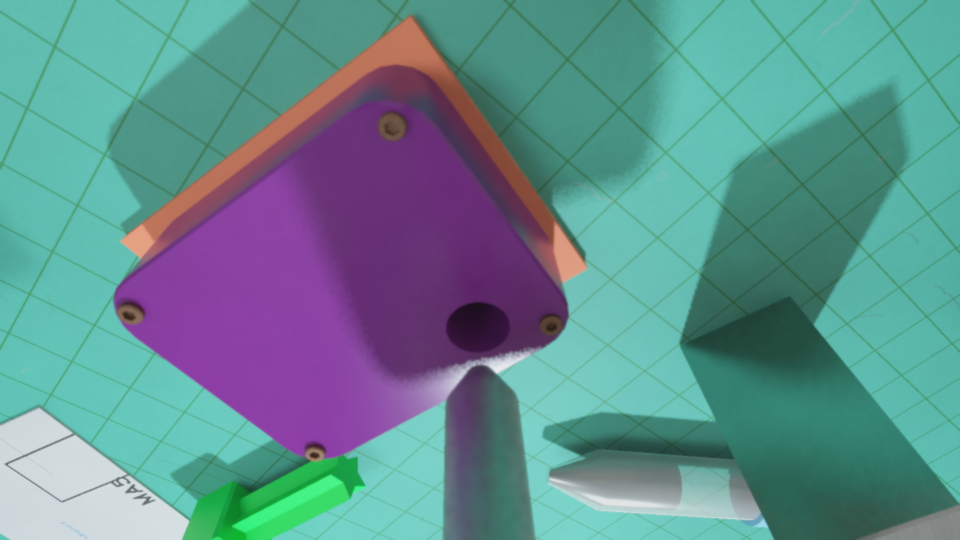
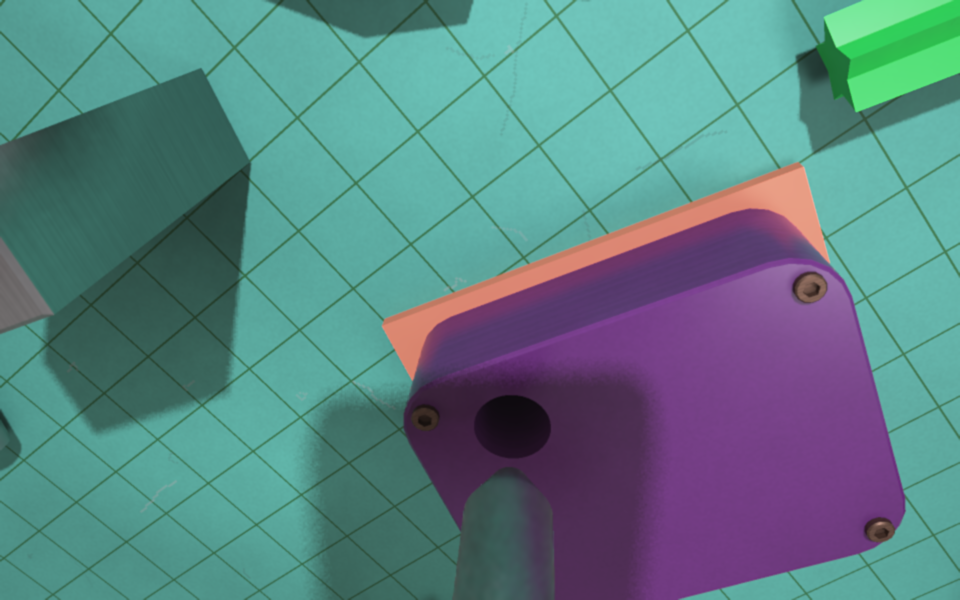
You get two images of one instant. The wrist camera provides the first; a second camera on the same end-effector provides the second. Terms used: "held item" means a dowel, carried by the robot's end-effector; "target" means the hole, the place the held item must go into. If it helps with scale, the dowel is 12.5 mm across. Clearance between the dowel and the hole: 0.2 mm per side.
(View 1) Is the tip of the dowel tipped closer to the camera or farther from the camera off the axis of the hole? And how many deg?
0 deg

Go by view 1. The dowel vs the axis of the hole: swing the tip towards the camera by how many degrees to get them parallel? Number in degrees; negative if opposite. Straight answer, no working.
0
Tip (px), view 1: [480, 375]
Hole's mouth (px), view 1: [478, 328]
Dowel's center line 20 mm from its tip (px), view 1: [485, 466]
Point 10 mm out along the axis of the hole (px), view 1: [479, 362]
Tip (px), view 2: [509, 480]
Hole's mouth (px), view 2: [512, 427]
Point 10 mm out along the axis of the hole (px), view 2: [510, 465]
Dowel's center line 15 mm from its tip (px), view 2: [506, 555]
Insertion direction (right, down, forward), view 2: [0.07, -0.44, 0.90]
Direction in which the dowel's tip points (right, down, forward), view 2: [0.07, -0.44, 0.90]
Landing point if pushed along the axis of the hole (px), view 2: [512, 427]
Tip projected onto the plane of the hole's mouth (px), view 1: [477, 328]
